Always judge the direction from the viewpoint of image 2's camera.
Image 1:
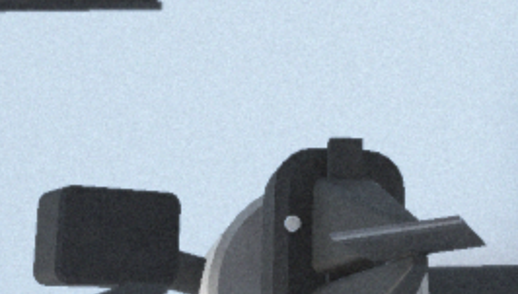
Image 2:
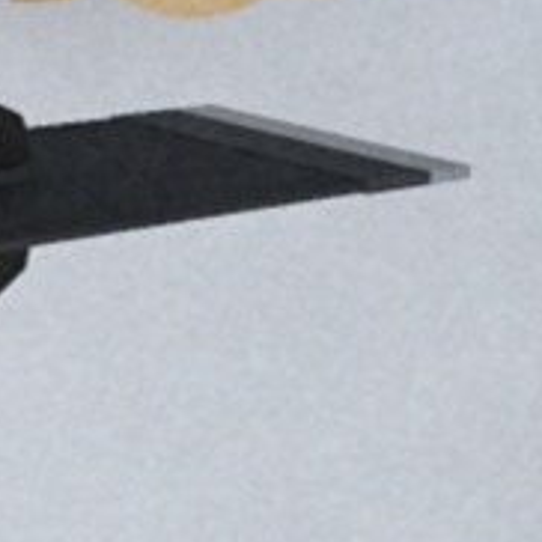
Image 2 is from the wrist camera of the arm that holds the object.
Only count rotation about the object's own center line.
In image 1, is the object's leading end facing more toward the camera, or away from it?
Toward
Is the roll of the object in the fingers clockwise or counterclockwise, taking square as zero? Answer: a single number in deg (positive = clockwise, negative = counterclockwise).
7
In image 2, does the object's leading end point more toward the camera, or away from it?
Away
